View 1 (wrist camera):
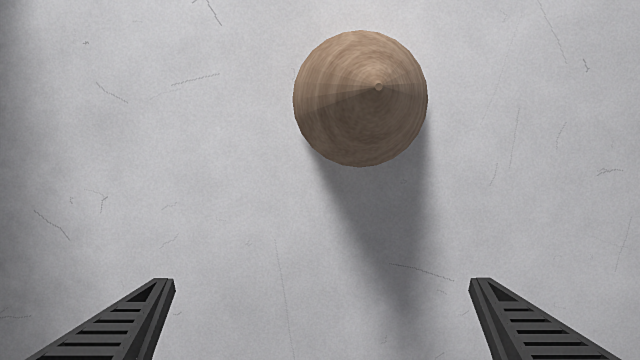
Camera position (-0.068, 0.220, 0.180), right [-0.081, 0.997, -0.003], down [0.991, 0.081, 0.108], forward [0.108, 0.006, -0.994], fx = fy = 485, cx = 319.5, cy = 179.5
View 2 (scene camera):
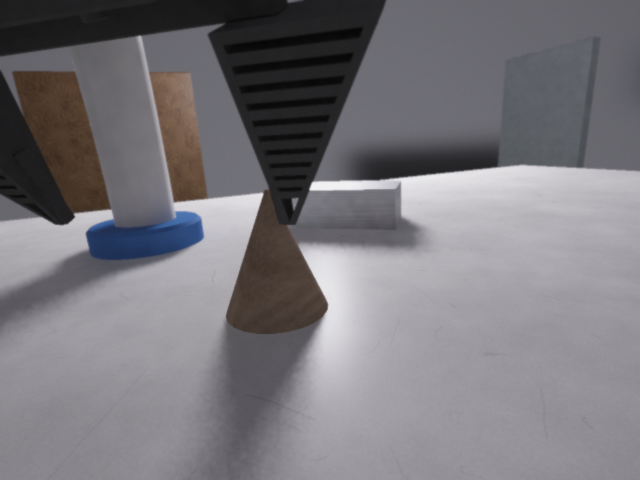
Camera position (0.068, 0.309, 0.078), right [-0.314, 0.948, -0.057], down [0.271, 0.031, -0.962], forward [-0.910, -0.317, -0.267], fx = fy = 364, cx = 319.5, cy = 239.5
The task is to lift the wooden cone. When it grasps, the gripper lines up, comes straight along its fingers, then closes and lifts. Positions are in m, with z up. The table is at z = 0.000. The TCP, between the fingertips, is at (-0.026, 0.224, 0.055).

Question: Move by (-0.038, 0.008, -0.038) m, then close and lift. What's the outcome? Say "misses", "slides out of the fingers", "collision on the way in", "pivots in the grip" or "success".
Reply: slides out of the fingers
